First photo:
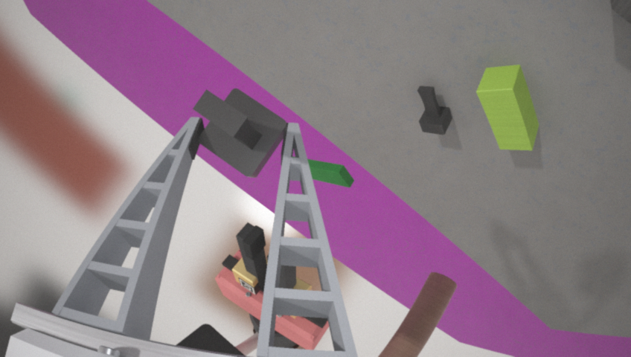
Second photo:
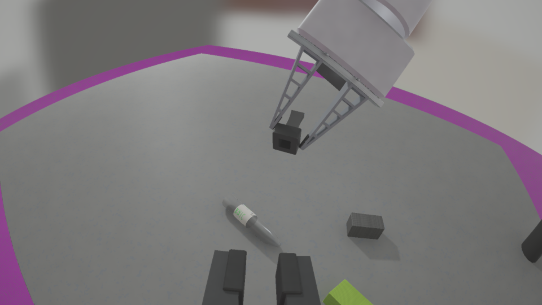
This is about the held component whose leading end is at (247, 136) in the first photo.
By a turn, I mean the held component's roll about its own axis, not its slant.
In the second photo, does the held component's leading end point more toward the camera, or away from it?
toward

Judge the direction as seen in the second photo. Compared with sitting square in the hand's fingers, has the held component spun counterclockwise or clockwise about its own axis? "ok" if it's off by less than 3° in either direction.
counterclockwise
